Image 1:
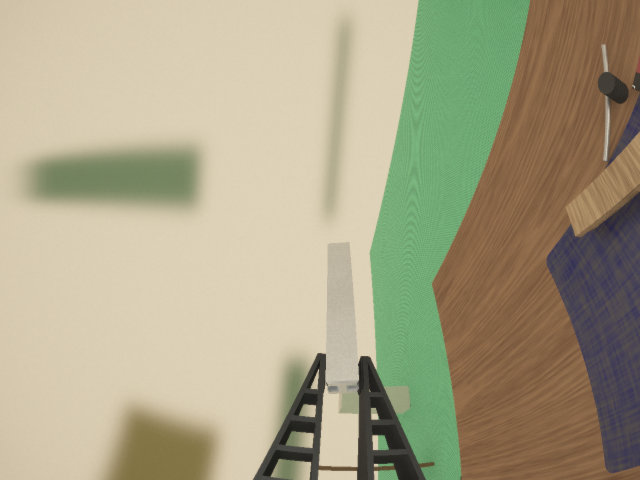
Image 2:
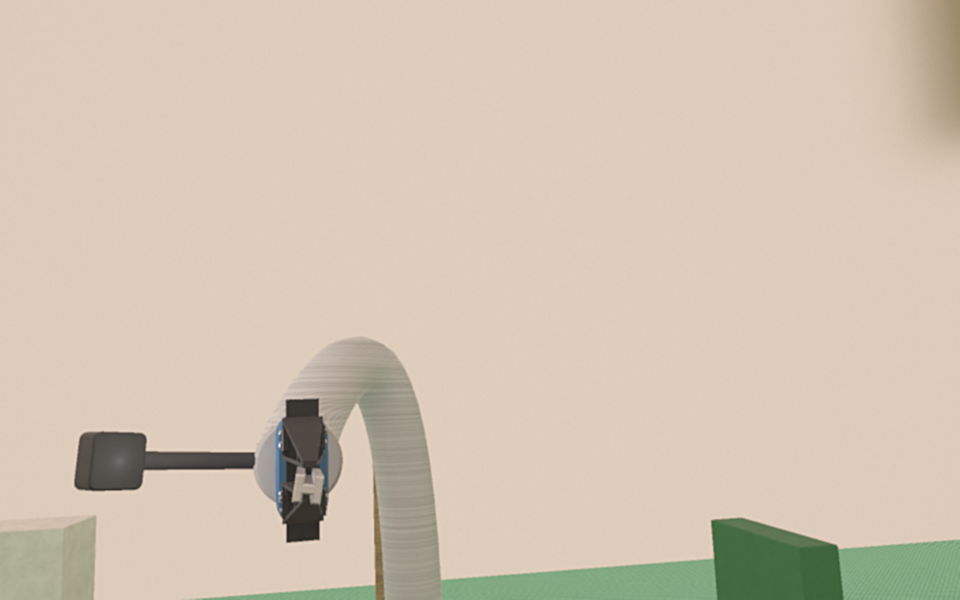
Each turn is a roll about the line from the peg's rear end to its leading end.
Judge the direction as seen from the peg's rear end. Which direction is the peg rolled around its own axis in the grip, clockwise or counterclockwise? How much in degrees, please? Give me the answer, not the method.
counterclockwise, 9°
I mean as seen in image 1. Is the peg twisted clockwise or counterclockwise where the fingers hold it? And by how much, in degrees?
counterclockwise, 9°
